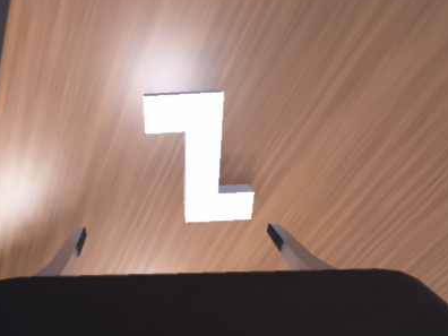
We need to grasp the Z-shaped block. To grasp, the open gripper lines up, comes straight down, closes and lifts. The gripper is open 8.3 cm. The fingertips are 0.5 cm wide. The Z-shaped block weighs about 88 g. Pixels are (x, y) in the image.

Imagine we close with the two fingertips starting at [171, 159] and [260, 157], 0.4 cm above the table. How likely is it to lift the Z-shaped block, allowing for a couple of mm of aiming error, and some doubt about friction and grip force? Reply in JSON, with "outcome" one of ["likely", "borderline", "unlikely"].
{"outcome": "likely"}
